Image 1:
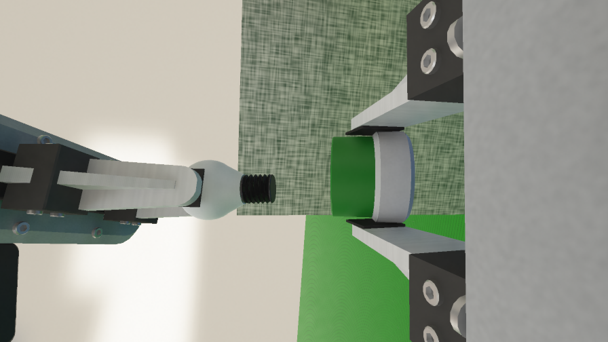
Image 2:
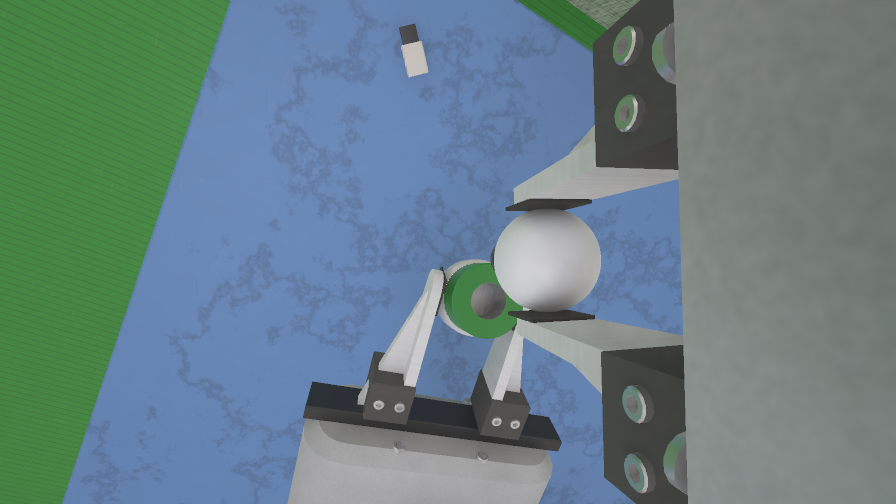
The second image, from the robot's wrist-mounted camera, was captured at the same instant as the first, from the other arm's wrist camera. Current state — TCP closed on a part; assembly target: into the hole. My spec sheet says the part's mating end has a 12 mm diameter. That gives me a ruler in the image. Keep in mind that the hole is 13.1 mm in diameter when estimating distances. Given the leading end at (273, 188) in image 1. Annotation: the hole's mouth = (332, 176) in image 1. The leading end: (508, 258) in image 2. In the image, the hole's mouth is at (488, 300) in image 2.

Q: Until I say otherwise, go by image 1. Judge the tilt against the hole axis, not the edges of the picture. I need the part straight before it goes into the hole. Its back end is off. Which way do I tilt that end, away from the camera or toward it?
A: Away from the camera.

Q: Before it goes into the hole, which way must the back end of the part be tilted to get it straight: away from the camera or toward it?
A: The back end must be tilted 2.2° away from the camera.

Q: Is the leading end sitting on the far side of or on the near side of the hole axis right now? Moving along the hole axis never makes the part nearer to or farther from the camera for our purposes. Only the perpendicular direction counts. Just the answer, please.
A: Far side

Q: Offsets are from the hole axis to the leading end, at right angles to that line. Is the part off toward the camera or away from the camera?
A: away from the camera

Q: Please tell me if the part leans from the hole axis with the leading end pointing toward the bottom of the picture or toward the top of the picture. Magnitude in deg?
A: 1.9° up
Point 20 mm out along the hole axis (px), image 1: (275, 176)
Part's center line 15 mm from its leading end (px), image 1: (237, 189)
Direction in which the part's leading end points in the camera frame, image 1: [0.99, -0.02, -0.10]
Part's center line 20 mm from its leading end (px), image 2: (535, 259)
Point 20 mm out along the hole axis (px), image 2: (509, 306)
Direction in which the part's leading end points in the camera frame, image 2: [-0.19, -0.01, 0.98]
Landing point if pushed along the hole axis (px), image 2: (483, 259)
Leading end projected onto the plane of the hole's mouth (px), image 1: (333, 189)
